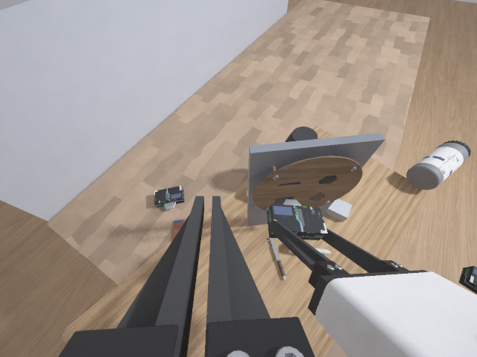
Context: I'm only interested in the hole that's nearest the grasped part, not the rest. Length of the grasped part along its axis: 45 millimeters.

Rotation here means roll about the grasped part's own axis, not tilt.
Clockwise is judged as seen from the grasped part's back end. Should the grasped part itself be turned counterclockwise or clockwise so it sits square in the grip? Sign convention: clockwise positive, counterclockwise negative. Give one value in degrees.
19
